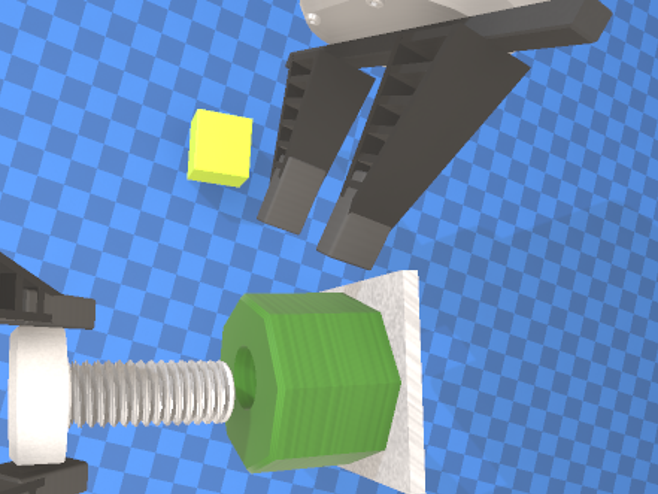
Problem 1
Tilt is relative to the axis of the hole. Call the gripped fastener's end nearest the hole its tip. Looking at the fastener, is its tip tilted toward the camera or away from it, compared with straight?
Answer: away

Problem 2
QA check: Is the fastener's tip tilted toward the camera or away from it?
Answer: The tip is tilted 5° away from the camera.

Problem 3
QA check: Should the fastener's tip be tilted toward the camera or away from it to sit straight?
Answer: The tip should be tilted 5° toward the camera.

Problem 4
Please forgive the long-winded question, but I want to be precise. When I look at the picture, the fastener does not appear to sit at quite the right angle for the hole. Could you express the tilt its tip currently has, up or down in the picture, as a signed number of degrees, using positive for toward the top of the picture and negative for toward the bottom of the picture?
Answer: -2°

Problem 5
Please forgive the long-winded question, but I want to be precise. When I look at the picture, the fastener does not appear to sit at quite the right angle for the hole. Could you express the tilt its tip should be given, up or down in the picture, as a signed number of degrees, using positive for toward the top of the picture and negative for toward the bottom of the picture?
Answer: +2°

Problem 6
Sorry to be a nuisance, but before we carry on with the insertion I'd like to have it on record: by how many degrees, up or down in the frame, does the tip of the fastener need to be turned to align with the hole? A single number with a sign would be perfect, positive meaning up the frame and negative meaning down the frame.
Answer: +2°

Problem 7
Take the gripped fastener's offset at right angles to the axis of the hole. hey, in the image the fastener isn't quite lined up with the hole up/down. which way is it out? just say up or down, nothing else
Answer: down

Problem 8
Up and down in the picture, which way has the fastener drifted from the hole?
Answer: Down

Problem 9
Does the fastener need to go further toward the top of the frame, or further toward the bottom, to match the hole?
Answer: Further toward the top
